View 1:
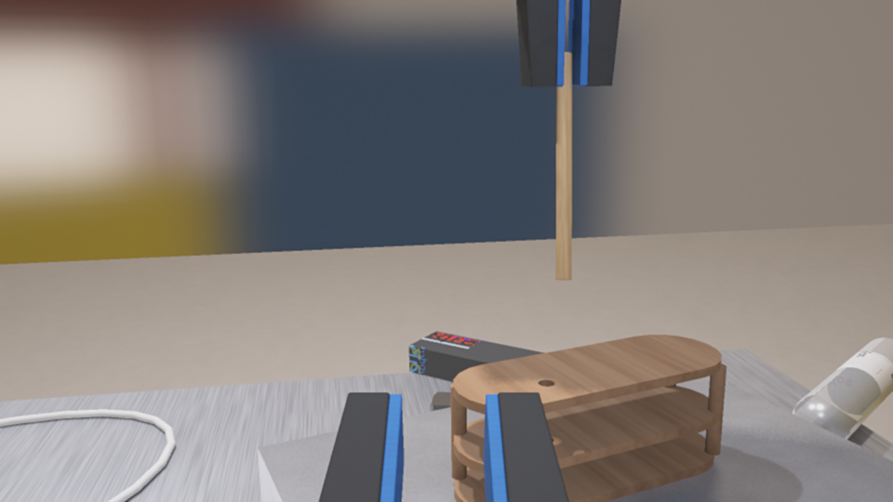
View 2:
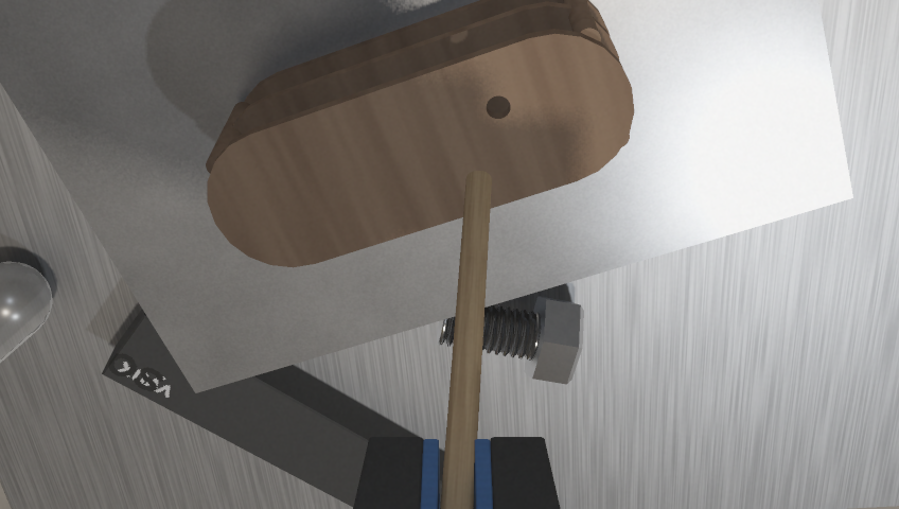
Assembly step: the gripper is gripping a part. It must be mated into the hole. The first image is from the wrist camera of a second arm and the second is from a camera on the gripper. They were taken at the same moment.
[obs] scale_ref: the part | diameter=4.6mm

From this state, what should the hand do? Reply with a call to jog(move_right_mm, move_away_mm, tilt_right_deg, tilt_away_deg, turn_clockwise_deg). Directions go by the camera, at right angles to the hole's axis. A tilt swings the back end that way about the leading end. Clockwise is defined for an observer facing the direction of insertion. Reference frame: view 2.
jog(4.7, -0.1, 5, -20, 0)
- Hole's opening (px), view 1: (546, 383)
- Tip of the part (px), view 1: (563, 279)
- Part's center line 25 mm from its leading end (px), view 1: (564, 196)
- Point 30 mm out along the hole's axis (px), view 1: (548, 287)
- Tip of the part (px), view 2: (479, 179)
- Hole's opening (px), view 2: (498, 107)
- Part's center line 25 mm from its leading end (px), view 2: (471, 290)
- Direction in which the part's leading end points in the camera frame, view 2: [0.06, -0.77, 0.63]
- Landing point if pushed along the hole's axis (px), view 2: (475, 109)
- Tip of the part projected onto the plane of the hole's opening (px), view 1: (561, 381)
